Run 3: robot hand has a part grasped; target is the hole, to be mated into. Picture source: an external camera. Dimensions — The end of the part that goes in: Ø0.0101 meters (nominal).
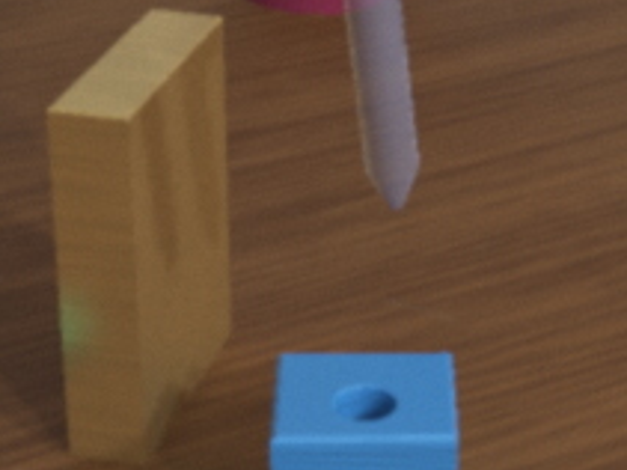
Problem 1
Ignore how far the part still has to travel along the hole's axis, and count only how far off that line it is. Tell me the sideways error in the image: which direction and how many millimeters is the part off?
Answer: Right, 5.8 mm

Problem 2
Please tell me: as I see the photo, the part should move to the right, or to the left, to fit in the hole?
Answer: To the left

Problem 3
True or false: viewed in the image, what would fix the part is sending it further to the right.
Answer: False

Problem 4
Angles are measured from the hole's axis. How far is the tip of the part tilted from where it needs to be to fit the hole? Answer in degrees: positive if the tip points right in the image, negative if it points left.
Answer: +6.2°

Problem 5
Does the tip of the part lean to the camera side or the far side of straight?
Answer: It leans to the far side, by 7.8°.

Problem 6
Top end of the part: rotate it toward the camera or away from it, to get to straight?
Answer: Away

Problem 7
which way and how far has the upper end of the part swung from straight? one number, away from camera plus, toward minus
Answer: -7.8°

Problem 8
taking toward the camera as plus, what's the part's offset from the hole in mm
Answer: -3.0 mm

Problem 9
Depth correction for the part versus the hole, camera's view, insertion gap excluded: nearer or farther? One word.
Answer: nearer

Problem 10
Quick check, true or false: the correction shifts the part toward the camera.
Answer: True
